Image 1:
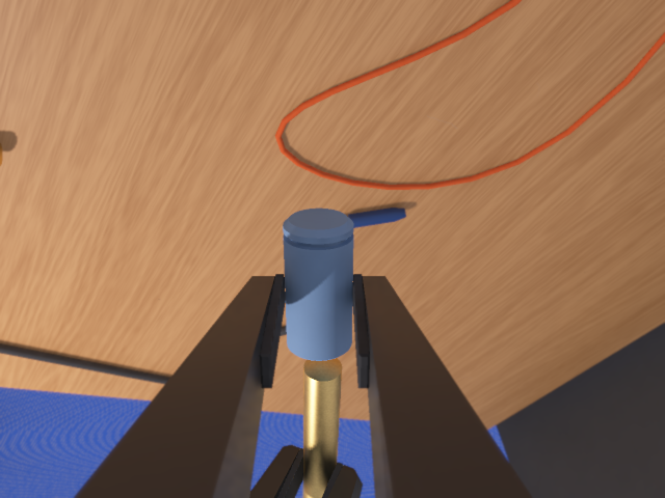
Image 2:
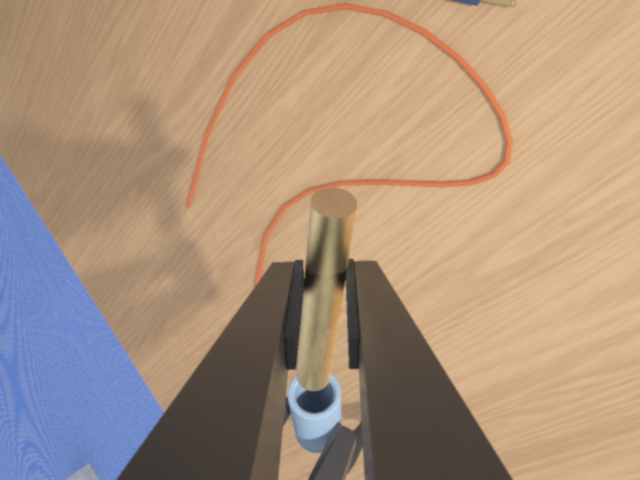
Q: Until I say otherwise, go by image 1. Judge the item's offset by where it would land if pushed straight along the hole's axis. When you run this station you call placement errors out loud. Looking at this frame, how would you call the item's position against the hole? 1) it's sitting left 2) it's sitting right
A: 2

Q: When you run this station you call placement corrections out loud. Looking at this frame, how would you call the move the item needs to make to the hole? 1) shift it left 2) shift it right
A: 1

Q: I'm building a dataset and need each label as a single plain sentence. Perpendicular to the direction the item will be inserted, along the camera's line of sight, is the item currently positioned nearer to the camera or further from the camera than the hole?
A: It is positioned further from the camera.

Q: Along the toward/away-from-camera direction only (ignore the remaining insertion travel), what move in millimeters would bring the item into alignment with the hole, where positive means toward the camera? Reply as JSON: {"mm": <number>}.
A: {"mm": 1.7}

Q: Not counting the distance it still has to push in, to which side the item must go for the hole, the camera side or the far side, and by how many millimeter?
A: To the camera side, 1.7 mm.

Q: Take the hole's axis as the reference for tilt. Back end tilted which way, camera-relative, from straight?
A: Away from the camera.

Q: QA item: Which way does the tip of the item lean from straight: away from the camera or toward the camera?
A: The tip leans 10.0° toward the camera.
